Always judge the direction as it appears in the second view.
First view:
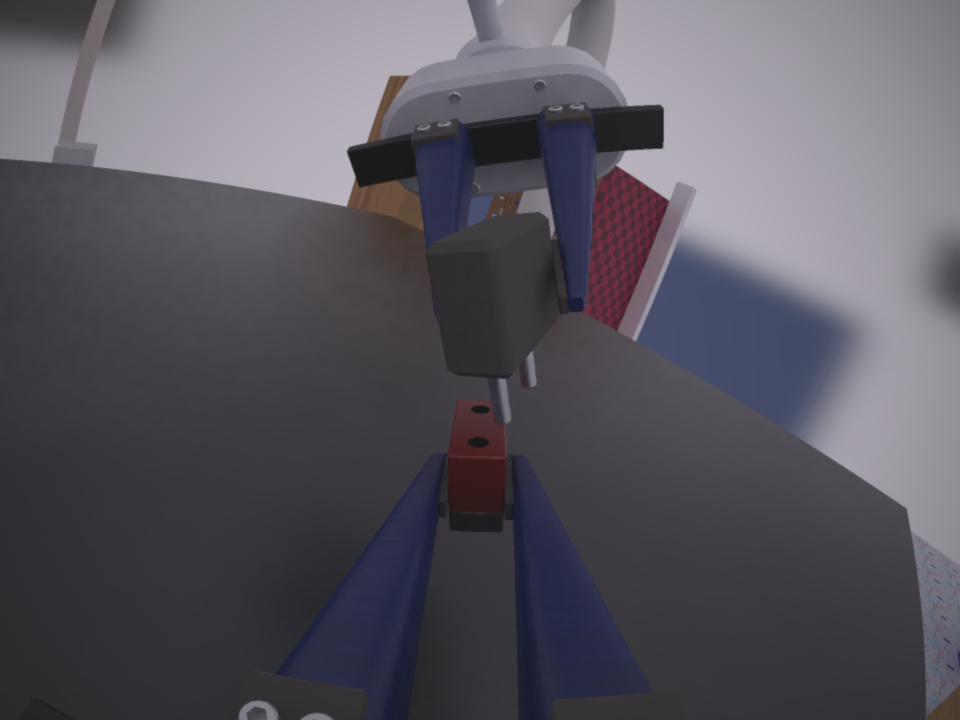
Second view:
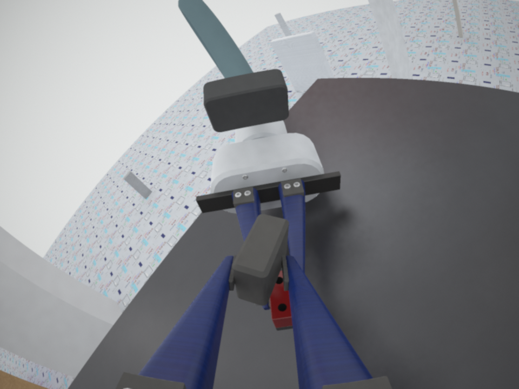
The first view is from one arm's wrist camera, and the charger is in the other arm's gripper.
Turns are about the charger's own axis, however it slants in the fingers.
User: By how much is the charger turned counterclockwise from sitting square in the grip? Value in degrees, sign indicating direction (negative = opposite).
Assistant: -19
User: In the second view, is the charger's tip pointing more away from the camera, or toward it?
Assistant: away
